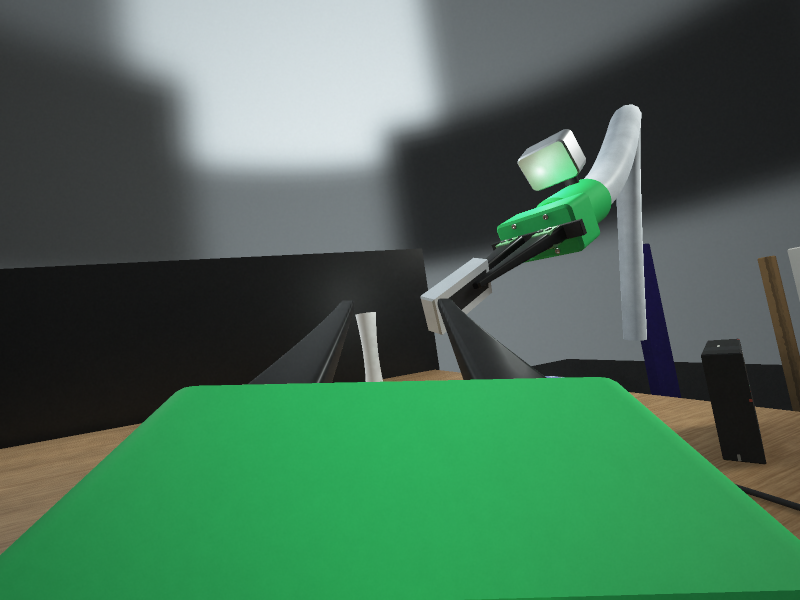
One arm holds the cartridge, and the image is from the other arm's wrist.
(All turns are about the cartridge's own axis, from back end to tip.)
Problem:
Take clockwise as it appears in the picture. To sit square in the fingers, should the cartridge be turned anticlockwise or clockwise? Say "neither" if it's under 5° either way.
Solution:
Anticlockwise
